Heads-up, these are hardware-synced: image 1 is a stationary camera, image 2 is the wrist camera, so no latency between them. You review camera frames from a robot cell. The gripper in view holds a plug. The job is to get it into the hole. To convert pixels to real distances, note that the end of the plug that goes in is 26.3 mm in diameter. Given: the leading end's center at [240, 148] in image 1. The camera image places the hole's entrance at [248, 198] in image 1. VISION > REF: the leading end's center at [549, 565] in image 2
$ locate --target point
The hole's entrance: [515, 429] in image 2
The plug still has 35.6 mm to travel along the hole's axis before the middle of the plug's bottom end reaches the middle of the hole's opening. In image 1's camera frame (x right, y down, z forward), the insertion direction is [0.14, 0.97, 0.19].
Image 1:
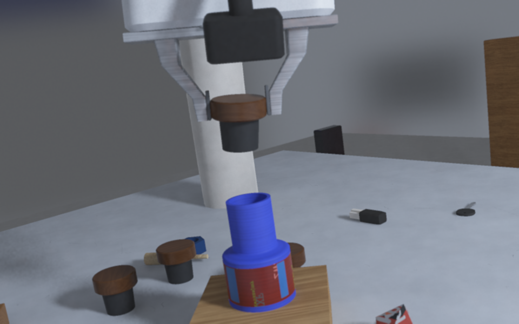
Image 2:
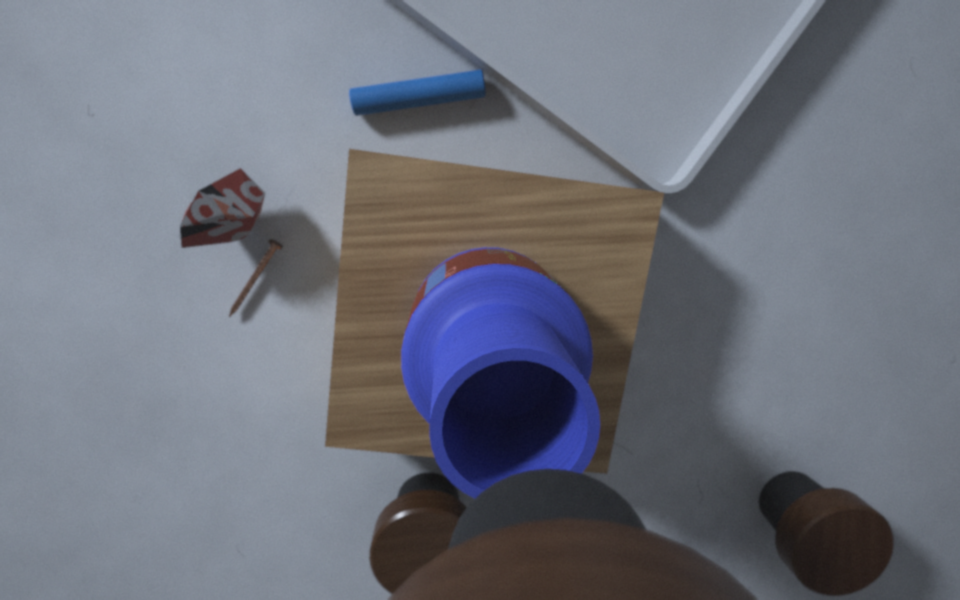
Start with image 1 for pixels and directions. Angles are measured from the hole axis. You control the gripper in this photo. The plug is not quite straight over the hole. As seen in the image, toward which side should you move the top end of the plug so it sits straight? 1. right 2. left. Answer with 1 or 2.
2

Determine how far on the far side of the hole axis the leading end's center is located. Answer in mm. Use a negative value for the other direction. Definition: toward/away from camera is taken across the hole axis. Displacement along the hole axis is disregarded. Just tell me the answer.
0.1

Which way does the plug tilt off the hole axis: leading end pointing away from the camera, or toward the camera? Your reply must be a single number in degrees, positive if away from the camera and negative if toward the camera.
5

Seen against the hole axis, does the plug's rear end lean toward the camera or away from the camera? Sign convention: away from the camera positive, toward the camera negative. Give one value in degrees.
-5

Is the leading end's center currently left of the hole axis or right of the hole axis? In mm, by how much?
0.0 mm
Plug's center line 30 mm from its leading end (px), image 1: [238, 103]
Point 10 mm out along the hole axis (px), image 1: [245, 184]
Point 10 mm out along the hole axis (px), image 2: [522, 457]
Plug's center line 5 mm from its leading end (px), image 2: [553, 592]
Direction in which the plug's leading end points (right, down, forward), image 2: [0.05, -0.13, 0.99]
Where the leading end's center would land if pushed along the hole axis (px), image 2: [515, 430]
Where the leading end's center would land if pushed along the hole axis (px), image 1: [248, 198]
